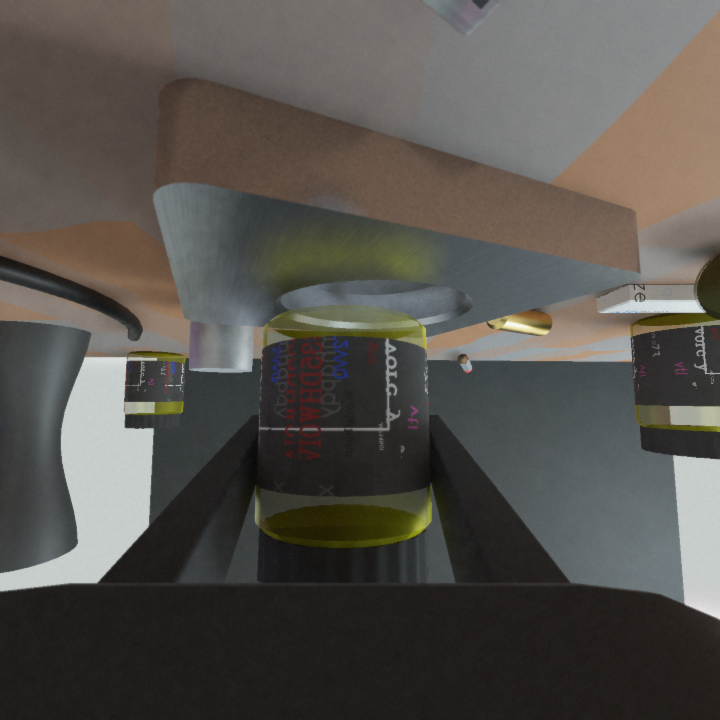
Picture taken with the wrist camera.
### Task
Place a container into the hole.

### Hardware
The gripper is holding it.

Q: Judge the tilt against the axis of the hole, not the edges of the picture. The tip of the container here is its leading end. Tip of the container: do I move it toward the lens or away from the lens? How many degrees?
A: Toward the lens, 4°
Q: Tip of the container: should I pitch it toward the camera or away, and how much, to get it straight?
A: Toward, 4°
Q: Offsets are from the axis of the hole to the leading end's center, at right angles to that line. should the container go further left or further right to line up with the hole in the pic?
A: further right
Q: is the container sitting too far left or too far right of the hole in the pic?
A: too far left
